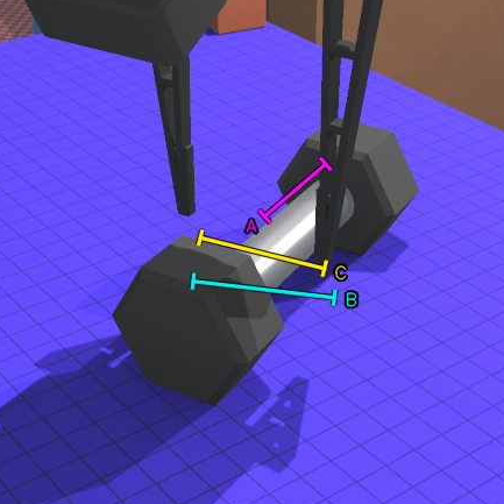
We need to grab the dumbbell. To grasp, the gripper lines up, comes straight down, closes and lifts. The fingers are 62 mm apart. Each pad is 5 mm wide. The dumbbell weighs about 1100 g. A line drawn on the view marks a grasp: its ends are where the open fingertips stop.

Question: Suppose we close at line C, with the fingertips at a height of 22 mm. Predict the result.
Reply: It's held firmly, and lifts cleanly.
